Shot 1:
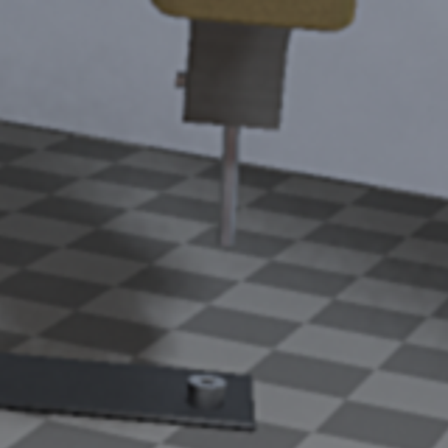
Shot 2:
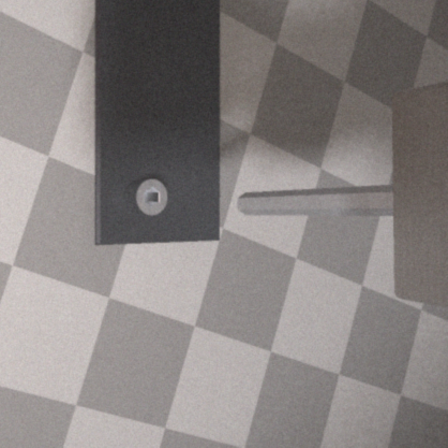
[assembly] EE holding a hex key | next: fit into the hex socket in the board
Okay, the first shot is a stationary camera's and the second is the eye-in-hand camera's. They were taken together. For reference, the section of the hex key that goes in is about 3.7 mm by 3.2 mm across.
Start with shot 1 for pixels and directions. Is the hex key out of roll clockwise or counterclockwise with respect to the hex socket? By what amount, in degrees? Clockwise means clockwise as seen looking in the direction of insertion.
0°
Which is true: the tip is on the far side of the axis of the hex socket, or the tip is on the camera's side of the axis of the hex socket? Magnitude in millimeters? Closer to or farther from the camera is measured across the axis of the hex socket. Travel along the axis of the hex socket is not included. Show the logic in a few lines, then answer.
Shot 1: tip at (225, 244), hex socket at (207, 381)
Shot 2: tip at (244, 203), hex socket at (152, 197)
Let g be the gap along the axis, d the offset away from shot 1's camera, and s the offset to the right in shot 1
s ≈ 0.9 mm
In shot 1 it looks 29.9 mm out along the axis: 0.95 g + 0.31 d = 29.9
In shot 2 it looks 14.1 mm out along the axis: 0.59 g + 0.81 d - 0.01 s = 14.1
Solving: g = 33.8 mm, d = -7.2 mm
=> 7.2 mm to the camera's side
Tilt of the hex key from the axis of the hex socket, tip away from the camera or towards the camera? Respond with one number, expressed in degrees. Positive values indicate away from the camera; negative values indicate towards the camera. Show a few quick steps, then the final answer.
If it were straight, the hex key would be seen about 75° from end-on
It's seen about 75° from end-on
Its back end leans 75 - 75 = 0°
=> 0
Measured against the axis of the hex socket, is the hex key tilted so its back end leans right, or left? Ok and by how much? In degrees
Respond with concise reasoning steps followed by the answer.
Tip at (225, 244)
20 mm back along its center line: (230, 155)
If it were straight, that would be at (234, 156)
The difference has a component of 4.2 px left
At about 4.61 px/mm, that's 4.2 / 4.61 = 0.9 mm
Its back end leans asin(0.9 / 20) = 3° that way, so its tip points right
=> 3° left
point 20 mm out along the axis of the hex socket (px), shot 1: (215, 296)
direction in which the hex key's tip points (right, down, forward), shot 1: [-0.06, 0.97, 0.22]
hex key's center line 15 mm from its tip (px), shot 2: (335, 201)
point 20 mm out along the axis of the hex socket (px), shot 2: (216, 198)
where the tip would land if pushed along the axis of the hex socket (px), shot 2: (124, 200)
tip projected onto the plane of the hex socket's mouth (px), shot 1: (210, 391)
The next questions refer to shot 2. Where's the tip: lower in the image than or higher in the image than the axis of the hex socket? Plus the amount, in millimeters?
0.9 mm lower
